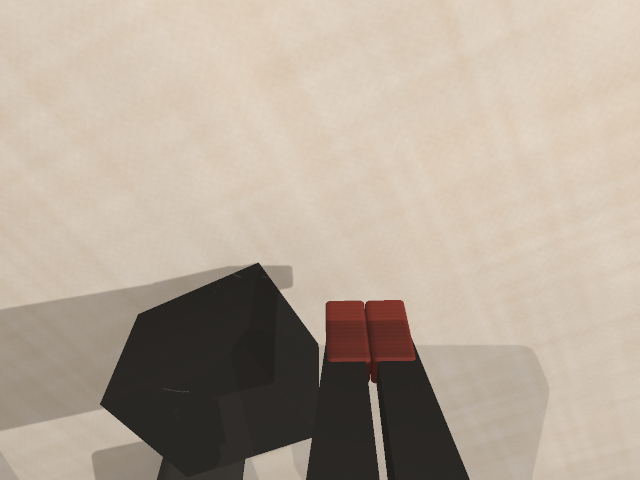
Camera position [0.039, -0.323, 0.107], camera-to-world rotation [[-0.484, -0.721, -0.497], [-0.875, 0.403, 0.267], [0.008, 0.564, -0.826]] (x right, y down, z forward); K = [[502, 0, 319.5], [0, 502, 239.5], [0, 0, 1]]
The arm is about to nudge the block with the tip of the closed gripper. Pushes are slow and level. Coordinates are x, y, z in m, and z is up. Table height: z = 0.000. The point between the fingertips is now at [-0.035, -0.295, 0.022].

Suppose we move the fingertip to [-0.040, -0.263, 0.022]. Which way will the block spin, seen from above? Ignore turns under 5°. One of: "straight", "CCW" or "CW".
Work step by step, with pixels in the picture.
The push goes from [364, 311] to [260, 371].
In the picture, it goes mostly left.
The center of mass is at [222, 370]. Projected to the push's height, it's at [218, 390].
The push's line passes through the center of mass.
Pushing left, through the center of mass, slides it with almost no turn.
Answer: straight
